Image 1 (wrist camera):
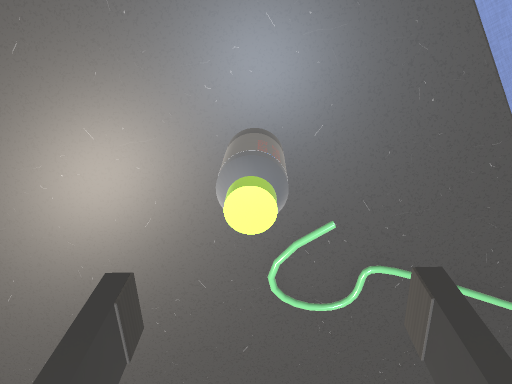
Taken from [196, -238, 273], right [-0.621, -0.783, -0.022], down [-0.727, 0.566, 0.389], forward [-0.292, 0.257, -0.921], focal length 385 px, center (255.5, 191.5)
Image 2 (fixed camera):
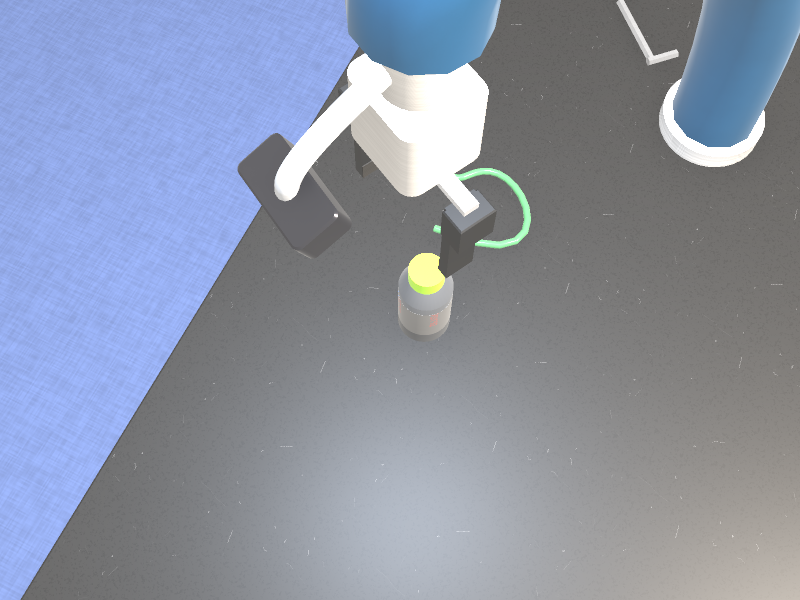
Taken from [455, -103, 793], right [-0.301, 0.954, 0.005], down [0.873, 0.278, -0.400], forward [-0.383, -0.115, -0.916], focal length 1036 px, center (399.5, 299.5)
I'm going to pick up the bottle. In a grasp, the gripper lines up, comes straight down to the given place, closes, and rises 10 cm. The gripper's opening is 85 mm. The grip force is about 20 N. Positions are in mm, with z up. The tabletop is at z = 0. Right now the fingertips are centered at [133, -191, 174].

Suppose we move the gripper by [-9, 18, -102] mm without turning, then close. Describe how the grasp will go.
It's held firmly, and lifts cleanly.

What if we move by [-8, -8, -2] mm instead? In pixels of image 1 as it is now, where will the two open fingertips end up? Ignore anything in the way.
[174, 300] and [440, 296]

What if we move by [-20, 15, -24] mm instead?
[165, 312] and [379, 308]

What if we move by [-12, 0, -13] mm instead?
[174, 299] and [413, 295]
